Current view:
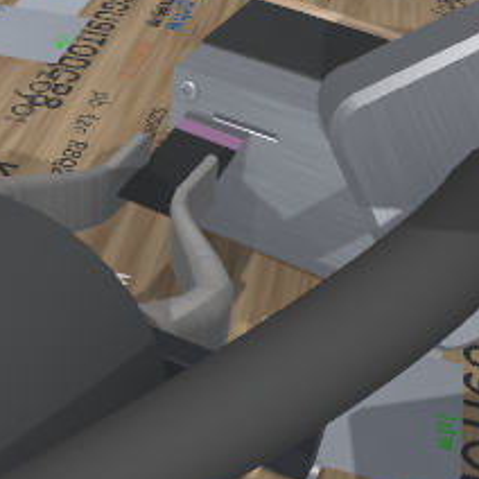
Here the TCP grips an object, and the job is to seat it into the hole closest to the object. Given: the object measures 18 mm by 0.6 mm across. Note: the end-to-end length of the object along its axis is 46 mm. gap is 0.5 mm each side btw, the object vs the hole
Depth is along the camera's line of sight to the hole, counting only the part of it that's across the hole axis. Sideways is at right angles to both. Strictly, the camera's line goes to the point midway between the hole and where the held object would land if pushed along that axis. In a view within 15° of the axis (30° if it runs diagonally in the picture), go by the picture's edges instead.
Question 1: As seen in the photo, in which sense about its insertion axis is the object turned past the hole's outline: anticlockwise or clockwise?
clockwise

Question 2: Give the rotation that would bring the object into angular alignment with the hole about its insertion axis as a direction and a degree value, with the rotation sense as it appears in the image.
anticlockwise 5 deg

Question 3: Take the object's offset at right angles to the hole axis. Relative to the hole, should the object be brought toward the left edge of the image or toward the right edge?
It should be brought toward the right edge.

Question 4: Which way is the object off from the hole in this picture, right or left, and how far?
Left, 6 mm

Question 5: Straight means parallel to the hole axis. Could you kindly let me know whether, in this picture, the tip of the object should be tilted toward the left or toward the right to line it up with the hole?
The tip should be tilted toward the right.

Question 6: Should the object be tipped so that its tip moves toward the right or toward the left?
Its tip should move toward the right.

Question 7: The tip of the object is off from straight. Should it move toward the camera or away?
toward

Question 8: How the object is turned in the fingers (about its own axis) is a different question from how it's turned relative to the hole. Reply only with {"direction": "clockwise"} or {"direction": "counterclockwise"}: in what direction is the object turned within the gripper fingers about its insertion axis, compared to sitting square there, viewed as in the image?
{"direction": "clockwise"}

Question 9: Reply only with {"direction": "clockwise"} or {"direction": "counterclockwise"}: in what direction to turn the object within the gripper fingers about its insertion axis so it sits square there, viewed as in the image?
{"direction": "counterclockwise"}

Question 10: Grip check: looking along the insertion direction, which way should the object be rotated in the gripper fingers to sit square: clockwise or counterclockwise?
Counterclockwise
